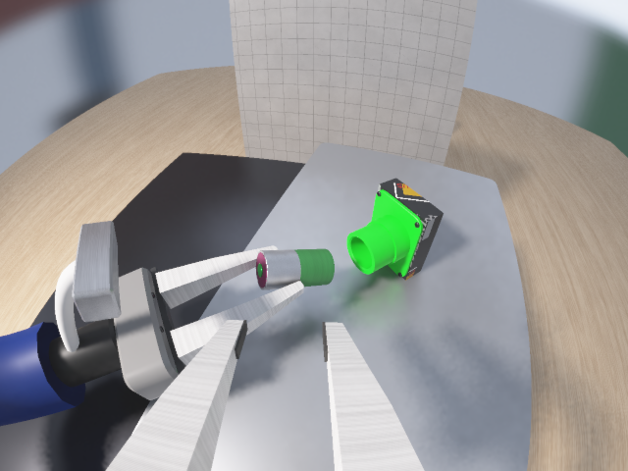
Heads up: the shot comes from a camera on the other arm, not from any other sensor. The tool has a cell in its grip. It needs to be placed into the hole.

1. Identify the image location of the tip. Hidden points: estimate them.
(325, 266)

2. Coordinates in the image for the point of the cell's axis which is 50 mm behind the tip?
(273, 269)

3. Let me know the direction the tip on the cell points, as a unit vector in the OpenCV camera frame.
[0.89, 0.00, 0.46]

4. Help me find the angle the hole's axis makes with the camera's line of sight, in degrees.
61.2 degrees

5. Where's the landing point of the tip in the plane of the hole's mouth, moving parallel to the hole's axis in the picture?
(358, 250)

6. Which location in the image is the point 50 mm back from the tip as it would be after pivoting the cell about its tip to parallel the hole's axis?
(276, 289)

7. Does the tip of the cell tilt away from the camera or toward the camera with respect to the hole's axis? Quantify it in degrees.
Away, 10.1 degrees

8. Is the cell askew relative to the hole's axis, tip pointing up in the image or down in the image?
Down

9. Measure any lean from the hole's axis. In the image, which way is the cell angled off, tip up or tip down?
Tip down
